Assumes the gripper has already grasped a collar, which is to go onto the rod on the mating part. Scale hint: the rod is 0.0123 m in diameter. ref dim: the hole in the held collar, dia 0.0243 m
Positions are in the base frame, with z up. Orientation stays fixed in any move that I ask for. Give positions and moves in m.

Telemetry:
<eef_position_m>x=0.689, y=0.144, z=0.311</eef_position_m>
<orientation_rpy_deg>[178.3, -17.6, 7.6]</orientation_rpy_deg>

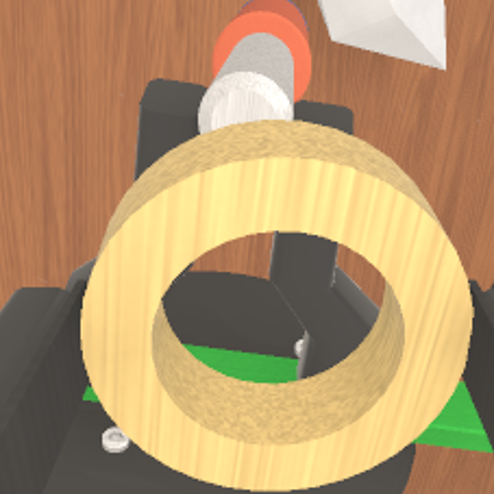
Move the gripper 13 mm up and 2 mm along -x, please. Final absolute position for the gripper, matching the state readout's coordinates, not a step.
x=0.687, y=0.144, z=0.324
